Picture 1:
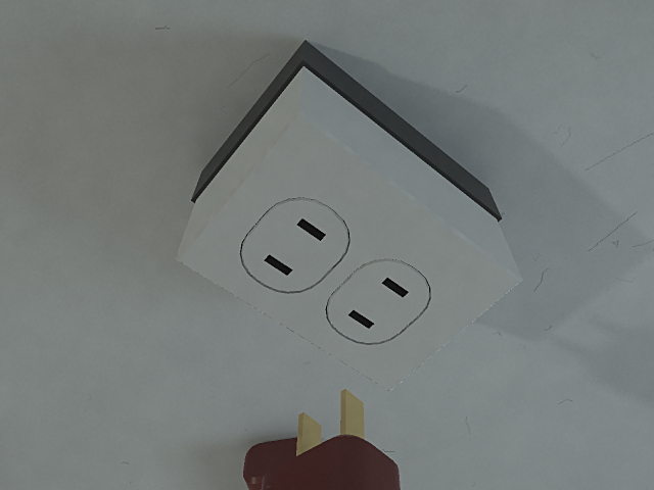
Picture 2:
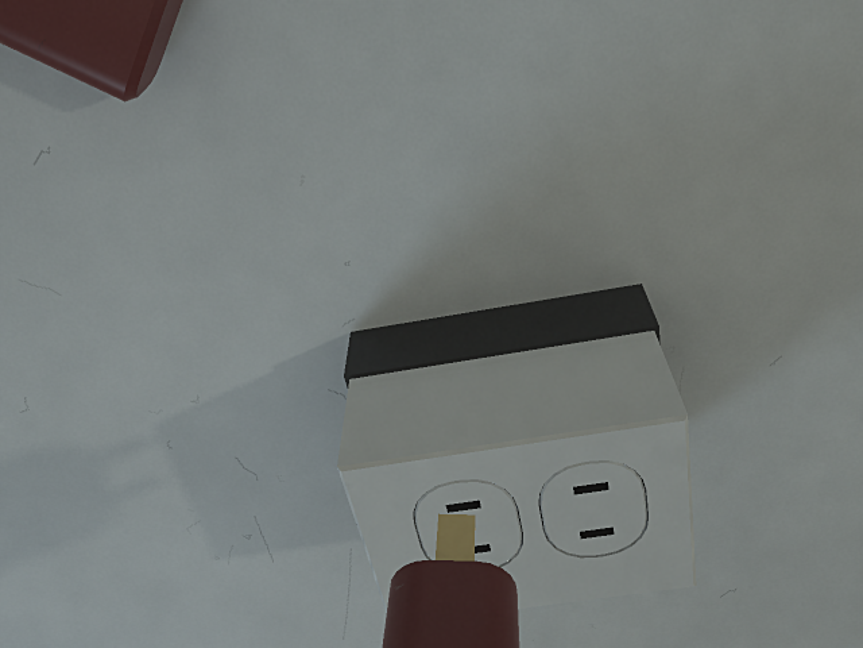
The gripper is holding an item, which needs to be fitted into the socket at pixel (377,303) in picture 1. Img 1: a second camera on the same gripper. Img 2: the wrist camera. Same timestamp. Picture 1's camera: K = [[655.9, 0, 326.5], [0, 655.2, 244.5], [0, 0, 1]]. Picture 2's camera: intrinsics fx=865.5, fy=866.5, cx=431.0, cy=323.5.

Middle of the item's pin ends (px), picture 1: (330, 407)
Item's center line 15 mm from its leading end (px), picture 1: (329, 463)
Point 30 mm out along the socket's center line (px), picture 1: (386, 391)
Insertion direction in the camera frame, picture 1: [0.00, -0.53, 0.85]
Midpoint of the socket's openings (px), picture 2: (468, 528)
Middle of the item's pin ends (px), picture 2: (456, 544)
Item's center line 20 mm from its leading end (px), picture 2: (453, 634)
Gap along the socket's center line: 21.3 mm
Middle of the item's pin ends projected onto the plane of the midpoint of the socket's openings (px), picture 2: (454, 463)
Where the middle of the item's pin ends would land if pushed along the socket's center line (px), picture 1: (330, 346)

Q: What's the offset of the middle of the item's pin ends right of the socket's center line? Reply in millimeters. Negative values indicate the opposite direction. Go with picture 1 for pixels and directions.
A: -12.5

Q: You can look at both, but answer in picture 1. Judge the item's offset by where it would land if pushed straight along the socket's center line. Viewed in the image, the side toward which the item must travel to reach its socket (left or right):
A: Right

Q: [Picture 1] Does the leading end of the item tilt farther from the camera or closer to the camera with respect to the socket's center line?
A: Closer

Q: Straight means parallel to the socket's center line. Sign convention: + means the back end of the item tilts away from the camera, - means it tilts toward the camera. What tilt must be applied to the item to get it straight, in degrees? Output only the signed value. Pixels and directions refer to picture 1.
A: -4

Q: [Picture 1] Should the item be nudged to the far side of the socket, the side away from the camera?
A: No

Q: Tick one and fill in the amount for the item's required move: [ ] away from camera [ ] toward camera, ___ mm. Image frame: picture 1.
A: Toward camera, 13.1 mm

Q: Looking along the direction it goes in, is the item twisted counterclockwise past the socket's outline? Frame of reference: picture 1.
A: No.

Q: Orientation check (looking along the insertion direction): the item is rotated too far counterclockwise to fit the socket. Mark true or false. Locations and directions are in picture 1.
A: False

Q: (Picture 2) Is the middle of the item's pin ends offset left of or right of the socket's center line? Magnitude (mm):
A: Left, 2.4 mm
